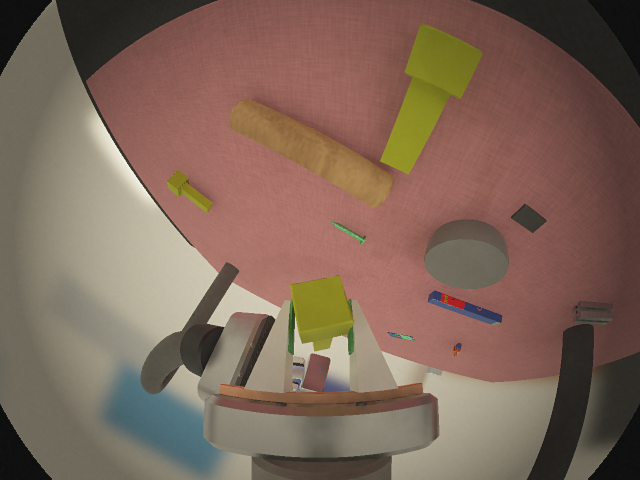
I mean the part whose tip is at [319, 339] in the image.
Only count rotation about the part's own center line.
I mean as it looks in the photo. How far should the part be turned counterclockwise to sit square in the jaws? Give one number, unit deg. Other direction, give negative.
-12
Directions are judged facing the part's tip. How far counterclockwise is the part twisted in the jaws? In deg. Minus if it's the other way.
-12
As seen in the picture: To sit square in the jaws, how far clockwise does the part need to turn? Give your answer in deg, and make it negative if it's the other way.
12
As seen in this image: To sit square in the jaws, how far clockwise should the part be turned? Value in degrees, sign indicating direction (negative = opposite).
12
